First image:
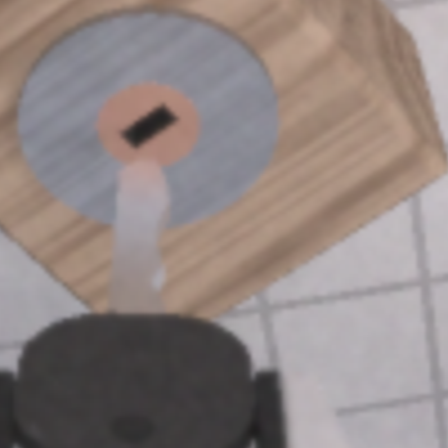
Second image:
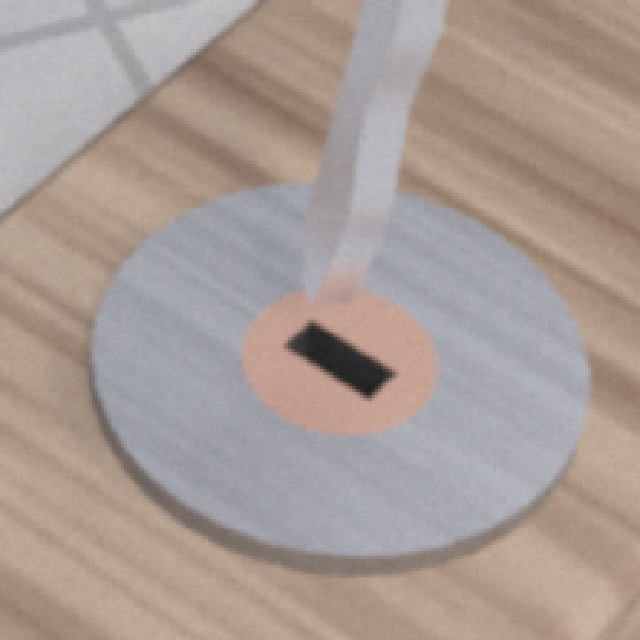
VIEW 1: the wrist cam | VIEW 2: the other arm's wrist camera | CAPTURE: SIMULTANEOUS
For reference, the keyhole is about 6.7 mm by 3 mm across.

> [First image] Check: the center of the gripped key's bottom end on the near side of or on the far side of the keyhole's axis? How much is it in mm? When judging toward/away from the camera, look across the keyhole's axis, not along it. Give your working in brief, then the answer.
The first image: leading end at (147, 167), keyhole at (148, 126)
The second image: leading end at (326, 292), keyhole at (339, 360)
Let g be the gap along the axis, d the offset away from the first image's camera, and s the offset to the right in the first image
s ≈ -0.2 mm
In the first image it looks 4.8 mm out along the axis: 0.57 g + 0.82 d = 4.8
In the second image it looks 3.8 mm out along the axis: 0.68 g - 0.28 d - 0.68 s = 3.8
Solving: g = 6.1 mm, d = 1.6 mm
=> Far side, 1.6 mm
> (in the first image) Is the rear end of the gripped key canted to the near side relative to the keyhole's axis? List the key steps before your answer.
Leading end at (147, 167)
30 mm back along its center line: (138, 321)
If it were straight, that would be at (149, 341)
The difference has a component of 18.9 px to the near side
At about 7.36 px/mm, that's 18.9 / 7.36 = 2.6 mm
Its rear end leans asin(2.6 / 30) = 5° that way, so its leading end points to the far side
=> Yes
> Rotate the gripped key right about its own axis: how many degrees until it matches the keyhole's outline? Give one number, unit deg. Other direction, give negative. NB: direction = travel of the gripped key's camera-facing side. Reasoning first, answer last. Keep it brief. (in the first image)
Across its leading end, its midline runs from (139, 167) to (155, 168)
Matched to the keyhole, that would run from (141, 172) to (153, 163)
So it's rolled about 40° right
=> -40
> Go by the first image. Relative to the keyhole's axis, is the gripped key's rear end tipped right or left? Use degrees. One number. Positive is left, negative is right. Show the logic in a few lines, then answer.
Leading end at (147, 167)
30 mm back along its center line: (138, 321)
If it were straight, that would be at (149, 341)
The difference has a component of 10.1 px left
At about 9.98 px/mm, that's 10.1 / 9.98 = 1.0 mm
Its rear end leans asin(1.0 / 30) = 2° that way, so its leading end points right
=> 2
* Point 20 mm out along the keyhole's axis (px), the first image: (149, 230)
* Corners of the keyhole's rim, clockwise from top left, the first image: (118, 133), (162, 103), (178, 119), (134, 149)
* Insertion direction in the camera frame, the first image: [0.00, -0.45, 0.89]
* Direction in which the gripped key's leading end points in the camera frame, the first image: [0.03, -0.37, 0.93]
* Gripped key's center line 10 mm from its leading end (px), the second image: (362, 166)
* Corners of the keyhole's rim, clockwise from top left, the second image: (282, 346), (311, 319), (398, 373), (368, 401)
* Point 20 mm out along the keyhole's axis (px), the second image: (388, 120)
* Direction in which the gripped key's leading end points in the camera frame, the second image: [-0.08, 0.57, 0.81]
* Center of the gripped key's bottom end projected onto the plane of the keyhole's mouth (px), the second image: (313, 360)
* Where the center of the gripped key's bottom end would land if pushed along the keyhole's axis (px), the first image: (146, 137)
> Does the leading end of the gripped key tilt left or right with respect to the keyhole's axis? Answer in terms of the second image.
Left
